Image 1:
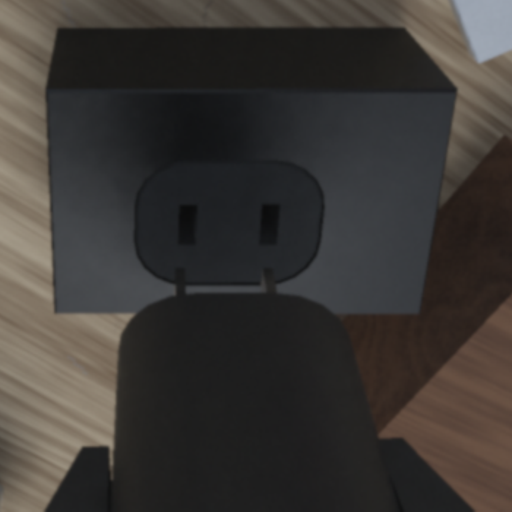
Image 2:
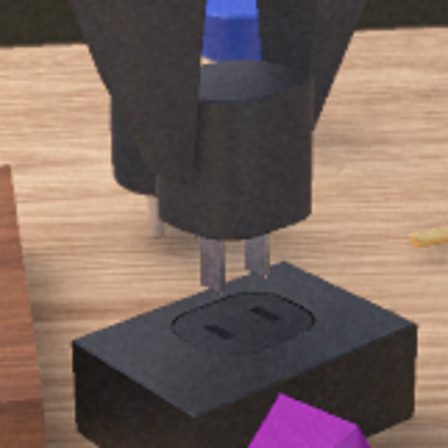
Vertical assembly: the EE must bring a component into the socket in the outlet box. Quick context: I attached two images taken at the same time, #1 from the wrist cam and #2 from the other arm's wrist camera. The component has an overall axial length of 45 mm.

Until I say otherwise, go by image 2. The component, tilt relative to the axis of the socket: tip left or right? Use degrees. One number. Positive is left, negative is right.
-1

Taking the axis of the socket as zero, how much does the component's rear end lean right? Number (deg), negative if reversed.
-1

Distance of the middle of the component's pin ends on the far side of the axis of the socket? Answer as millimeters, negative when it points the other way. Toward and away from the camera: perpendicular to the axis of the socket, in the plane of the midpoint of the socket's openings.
+4.3

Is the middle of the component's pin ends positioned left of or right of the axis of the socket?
left

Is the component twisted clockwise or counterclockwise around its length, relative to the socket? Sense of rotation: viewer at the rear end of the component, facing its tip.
counterclockwise

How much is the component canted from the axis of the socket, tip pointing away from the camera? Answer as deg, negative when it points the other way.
-4

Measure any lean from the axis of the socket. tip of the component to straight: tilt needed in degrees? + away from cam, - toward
+4°

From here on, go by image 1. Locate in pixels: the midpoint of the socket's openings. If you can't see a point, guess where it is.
(228, 225)

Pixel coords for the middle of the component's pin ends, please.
(222, 282)

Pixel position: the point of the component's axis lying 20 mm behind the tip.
(236, 402)

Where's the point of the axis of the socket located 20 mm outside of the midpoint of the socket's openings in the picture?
(248, 321)

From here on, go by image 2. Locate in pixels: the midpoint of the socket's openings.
(242, 322)

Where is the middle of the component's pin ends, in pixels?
(235, 281)

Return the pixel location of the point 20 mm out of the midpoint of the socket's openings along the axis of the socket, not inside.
(242, 237)

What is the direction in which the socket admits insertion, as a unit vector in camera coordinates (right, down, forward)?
[0.08, 0.90, 0.43]

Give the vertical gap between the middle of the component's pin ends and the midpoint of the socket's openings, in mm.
7.7

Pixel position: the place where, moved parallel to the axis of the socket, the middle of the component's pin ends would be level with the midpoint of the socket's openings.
(235, 313)

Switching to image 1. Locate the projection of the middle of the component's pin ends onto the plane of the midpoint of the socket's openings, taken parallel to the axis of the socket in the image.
(216, 247)
